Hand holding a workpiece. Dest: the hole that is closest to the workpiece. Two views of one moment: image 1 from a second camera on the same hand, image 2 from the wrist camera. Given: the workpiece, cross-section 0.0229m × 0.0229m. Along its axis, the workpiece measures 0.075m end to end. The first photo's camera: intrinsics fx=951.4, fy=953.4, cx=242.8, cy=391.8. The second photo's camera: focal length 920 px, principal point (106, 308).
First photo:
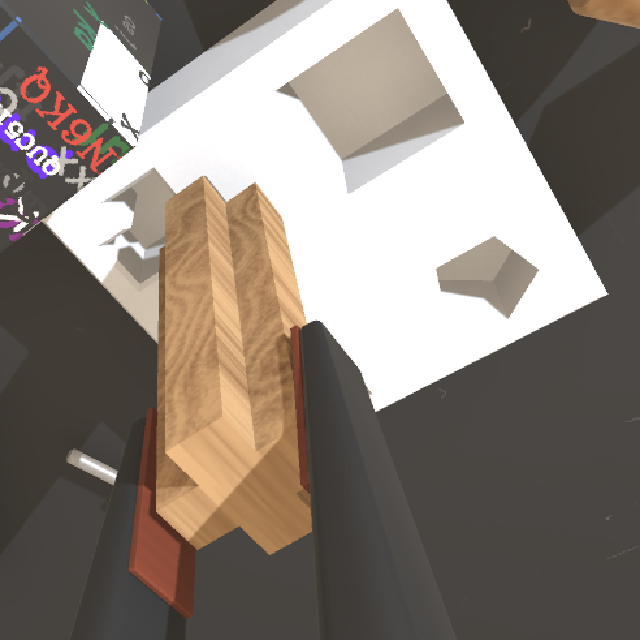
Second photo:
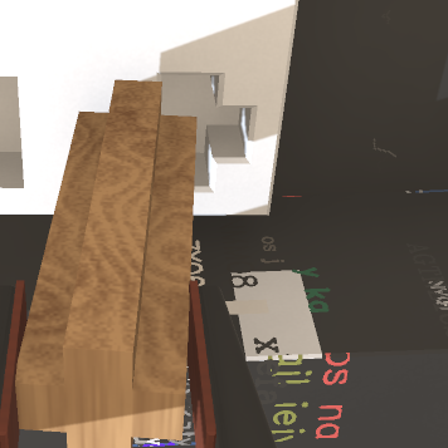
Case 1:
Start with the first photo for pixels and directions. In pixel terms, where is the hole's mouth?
(170, 236)

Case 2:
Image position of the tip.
(220, 233)

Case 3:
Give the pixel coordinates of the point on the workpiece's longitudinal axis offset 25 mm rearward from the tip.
(227, 297)

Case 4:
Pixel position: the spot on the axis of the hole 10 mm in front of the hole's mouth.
(167, 262)

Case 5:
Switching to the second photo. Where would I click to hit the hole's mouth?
(187, 135)

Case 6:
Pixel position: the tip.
(137, 134)

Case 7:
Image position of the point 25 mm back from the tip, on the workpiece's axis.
(127, 205)

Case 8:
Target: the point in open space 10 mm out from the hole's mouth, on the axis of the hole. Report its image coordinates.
(190, 160)

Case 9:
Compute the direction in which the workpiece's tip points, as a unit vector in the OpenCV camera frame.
[0.09, -0.64, 0.76]

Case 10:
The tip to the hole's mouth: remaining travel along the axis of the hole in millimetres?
5.0 mm

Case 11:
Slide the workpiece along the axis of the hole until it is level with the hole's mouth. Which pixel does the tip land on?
(136, 122)

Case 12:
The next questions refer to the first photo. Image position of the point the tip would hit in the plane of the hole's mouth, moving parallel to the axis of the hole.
(220, 220)

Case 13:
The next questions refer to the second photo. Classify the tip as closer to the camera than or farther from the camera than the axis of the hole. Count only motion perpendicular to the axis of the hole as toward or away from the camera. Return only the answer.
closer

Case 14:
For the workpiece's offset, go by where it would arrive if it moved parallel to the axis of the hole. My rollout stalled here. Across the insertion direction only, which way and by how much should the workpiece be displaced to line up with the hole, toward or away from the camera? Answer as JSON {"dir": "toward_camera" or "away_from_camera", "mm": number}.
{"dir": "away_from_camera", "mm": 4.2}

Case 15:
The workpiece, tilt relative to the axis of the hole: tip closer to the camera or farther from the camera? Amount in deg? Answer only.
1° closer

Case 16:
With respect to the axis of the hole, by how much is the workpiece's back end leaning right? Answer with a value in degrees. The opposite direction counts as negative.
-6

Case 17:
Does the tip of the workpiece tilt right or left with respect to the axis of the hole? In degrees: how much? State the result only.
6° right

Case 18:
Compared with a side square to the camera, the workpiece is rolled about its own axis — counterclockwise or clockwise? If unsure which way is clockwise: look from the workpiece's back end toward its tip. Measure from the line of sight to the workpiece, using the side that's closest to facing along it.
counterclockwise

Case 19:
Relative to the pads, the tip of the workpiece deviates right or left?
right

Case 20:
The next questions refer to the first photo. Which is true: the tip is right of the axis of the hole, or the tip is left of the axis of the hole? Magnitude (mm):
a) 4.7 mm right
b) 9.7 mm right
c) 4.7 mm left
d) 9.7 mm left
b

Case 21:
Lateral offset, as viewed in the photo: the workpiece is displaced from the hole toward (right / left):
Right
